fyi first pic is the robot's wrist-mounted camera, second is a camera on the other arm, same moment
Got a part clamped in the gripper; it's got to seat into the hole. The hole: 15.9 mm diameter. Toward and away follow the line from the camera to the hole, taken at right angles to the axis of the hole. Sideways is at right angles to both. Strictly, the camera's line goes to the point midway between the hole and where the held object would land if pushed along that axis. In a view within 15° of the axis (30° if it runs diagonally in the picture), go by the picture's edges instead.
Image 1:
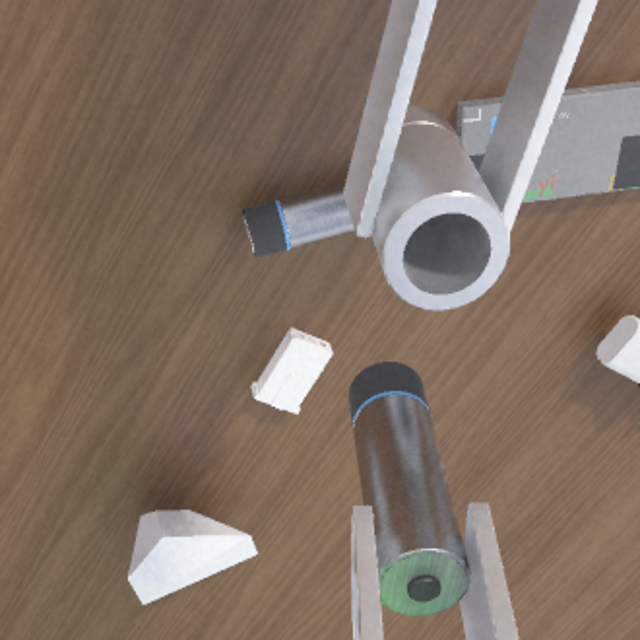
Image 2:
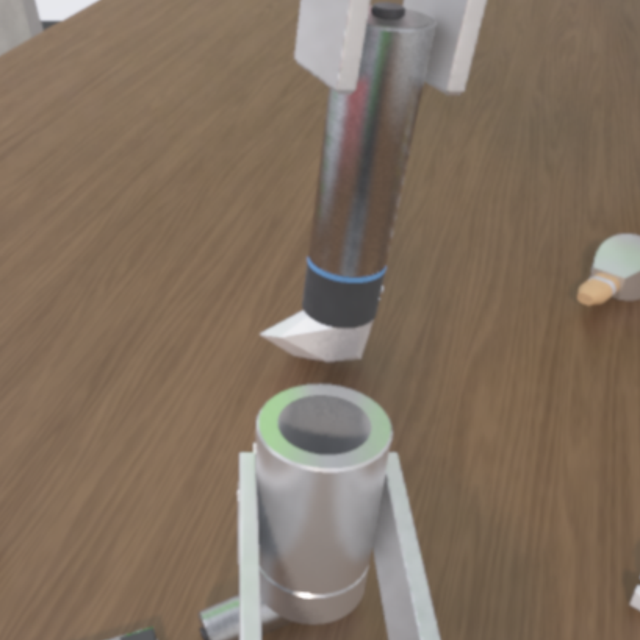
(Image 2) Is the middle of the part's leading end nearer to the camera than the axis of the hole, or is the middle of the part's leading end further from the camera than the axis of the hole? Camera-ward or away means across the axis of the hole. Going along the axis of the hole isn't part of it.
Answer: Further
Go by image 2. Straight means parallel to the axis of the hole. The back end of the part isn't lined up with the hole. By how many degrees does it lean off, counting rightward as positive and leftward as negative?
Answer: +3°
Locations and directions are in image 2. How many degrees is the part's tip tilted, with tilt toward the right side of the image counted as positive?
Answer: -3°
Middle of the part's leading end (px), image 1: (385, 392)
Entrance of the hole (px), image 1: (447, 255)
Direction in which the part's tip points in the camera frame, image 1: [-0.05, -0.64, 0.77]
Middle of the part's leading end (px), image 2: (338, 309)
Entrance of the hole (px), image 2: (324, 423)
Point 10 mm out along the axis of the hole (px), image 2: (328, 376)
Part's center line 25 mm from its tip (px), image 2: (359, 182)
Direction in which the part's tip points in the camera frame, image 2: [-0.05, 0.74, 0.67]
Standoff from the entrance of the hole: 6.4 mm
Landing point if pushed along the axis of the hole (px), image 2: (336, 337)
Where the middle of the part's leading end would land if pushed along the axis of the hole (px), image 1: (380, 373)
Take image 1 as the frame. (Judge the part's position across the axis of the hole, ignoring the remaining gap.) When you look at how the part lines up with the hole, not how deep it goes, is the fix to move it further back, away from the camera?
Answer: No
